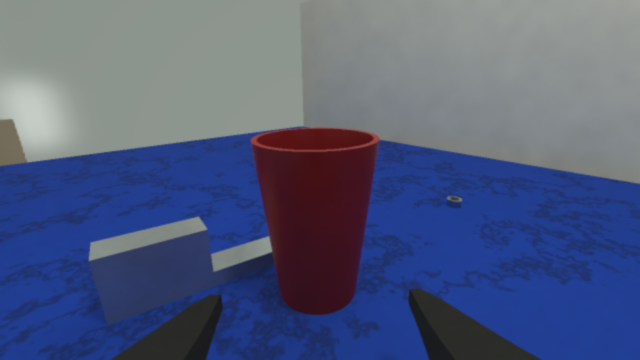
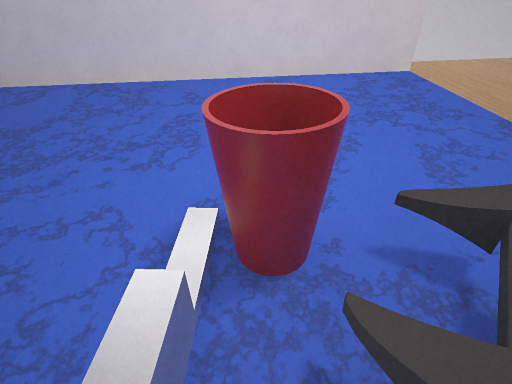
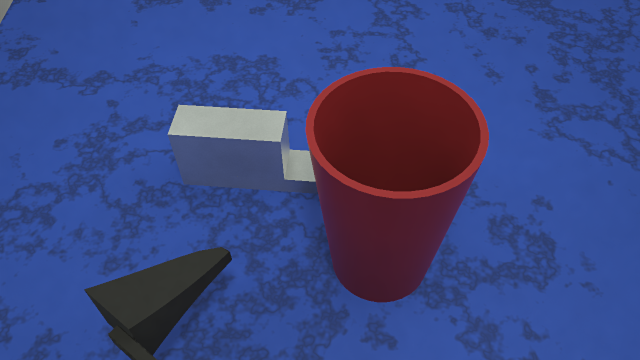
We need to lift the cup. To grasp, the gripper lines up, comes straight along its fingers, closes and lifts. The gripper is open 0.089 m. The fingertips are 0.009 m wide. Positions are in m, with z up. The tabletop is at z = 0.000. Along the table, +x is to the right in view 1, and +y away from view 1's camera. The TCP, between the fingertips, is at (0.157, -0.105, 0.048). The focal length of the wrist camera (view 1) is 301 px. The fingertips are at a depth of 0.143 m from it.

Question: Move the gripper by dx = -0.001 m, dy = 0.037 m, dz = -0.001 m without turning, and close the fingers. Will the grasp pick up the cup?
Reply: No

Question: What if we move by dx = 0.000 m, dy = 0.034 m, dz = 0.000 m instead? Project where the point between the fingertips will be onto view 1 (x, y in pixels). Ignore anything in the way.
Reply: (316, 258)
